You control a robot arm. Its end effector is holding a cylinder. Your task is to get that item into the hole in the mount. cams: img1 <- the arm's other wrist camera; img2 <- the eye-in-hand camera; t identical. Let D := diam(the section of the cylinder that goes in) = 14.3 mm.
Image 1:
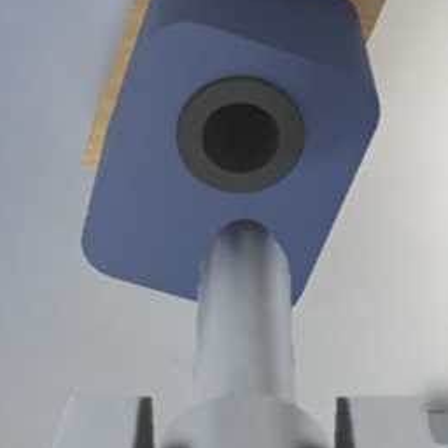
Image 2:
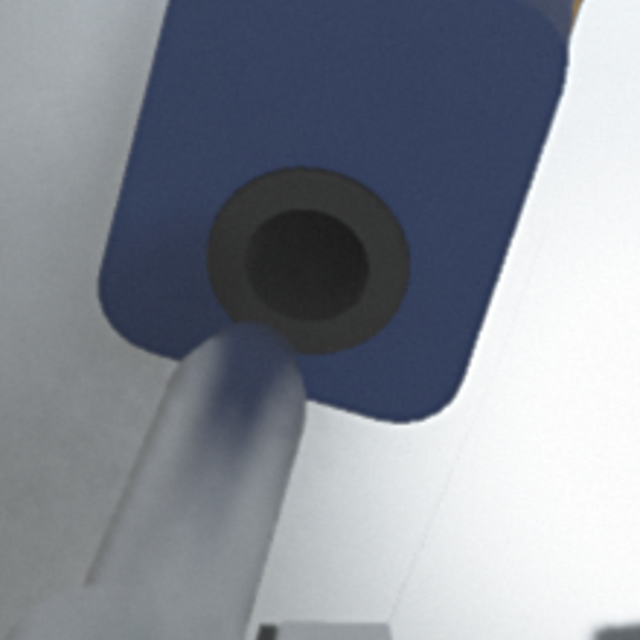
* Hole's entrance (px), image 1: (240,138)
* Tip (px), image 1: (244,243)
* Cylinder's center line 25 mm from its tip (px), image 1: (244,331)
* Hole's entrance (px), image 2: (306,266)
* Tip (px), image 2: (251,362)
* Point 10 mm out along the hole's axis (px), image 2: (293,305)
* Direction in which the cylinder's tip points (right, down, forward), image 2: [0.08, -0.36, 0.93]
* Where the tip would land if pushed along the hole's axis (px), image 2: (297,233)
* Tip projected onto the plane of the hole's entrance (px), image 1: (244,158)
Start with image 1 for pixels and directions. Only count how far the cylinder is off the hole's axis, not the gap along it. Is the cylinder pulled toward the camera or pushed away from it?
pushed
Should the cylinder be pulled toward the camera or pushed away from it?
pulled
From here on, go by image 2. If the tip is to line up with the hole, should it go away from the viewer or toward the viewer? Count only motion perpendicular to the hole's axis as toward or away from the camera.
Away
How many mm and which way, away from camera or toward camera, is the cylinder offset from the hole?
3.7 mm toward the camera.
